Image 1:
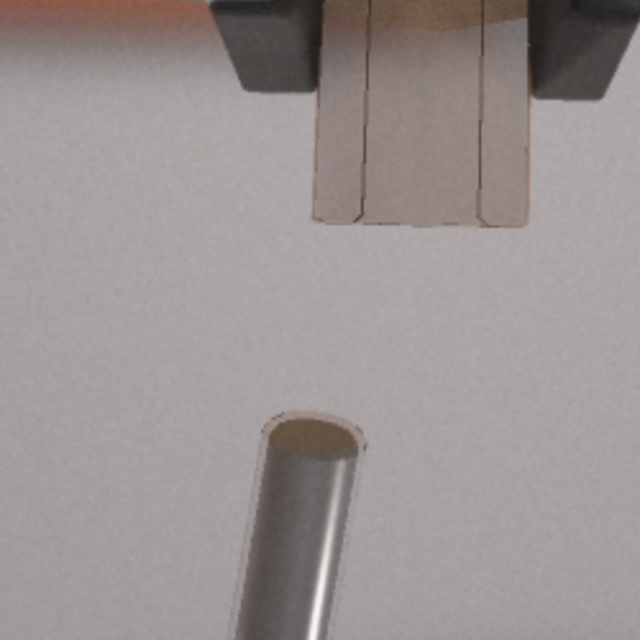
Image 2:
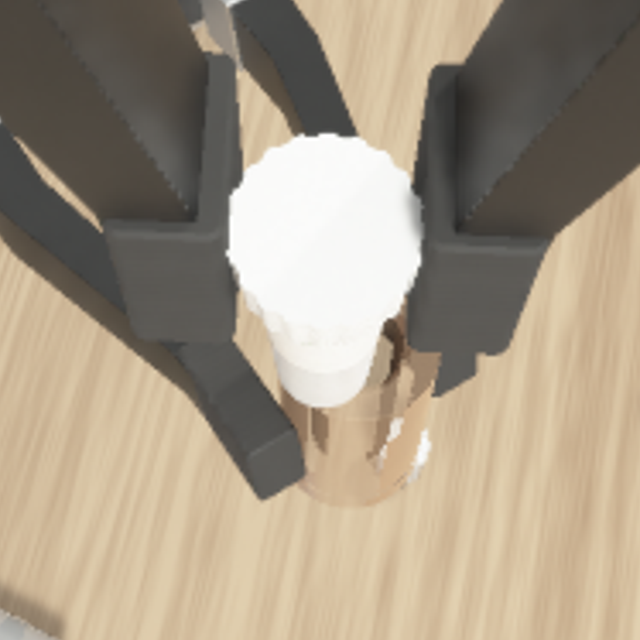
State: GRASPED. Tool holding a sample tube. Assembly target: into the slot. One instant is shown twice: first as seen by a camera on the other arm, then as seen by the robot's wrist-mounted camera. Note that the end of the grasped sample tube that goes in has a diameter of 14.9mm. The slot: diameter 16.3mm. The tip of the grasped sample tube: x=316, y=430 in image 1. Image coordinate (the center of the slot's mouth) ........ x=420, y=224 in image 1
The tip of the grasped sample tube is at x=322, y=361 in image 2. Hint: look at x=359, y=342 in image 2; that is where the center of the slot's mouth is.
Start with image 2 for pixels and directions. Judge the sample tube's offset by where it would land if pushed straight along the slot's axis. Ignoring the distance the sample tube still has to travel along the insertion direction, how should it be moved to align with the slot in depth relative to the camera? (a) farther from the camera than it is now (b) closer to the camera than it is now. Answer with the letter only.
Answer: a

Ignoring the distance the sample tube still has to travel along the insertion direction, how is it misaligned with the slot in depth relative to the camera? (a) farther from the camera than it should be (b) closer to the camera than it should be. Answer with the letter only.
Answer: b

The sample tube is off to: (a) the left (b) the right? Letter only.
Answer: a

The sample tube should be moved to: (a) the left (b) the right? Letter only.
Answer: b

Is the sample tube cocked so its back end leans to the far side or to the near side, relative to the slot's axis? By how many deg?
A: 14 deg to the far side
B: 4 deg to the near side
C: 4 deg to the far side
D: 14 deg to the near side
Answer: D
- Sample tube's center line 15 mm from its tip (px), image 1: x=298, y=533
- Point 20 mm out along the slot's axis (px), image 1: x=416, y=376
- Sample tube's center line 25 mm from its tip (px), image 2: x=323, y=341
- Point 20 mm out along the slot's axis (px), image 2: x=364, y=298
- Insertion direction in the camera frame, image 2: [-0.02, 0.44, 0.90]
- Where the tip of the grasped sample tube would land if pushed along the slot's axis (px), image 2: x=320, y=420
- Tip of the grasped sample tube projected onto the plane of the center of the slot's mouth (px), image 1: x=324, y=222
